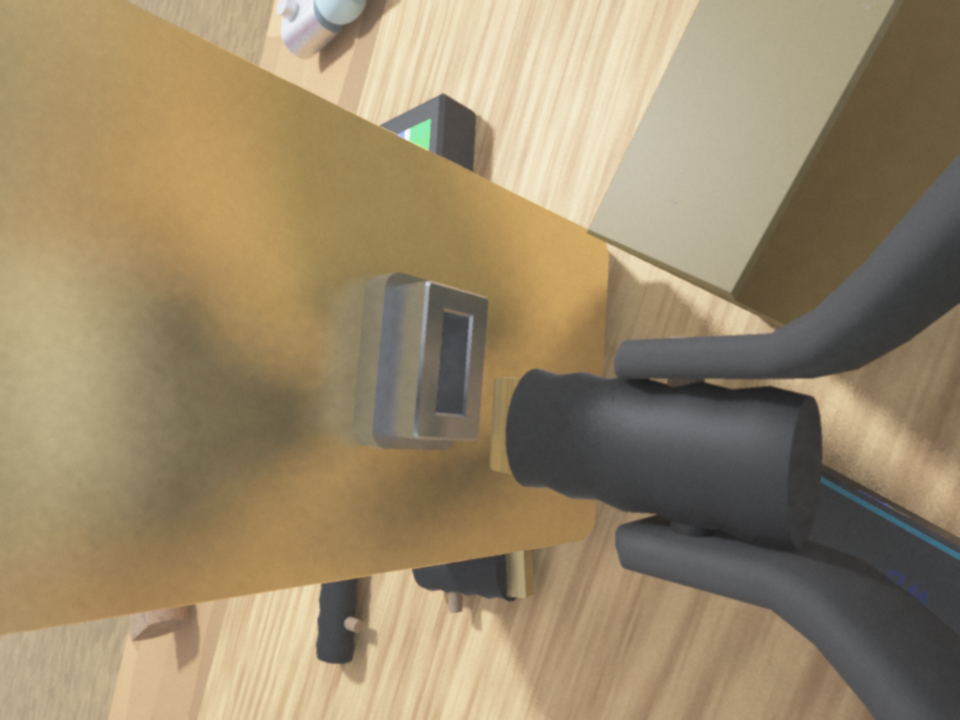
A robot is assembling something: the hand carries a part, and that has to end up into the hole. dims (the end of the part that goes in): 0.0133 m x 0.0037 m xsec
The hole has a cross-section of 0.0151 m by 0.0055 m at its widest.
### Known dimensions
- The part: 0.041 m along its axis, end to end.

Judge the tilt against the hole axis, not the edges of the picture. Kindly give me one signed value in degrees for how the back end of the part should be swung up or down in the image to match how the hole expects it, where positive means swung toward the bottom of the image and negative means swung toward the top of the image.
-3.7°
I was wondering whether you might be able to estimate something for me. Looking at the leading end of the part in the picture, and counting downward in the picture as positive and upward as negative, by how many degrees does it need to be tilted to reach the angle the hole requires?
+3.7°
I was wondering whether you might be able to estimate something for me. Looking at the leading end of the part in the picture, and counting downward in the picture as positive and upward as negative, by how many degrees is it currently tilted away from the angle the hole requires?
-3.7°
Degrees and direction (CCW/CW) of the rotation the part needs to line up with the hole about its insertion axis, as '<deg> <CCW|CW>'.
6.1 CW
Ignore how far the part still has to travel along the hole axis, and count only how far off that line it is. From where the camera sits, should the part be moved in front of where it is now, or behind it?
in front
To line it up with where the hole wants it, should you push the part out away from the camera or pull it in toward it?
Pull in
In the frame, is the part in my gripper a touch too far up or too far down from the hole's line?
down
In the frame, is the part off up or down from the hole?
down
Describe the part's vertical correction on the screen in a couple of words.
Move it up
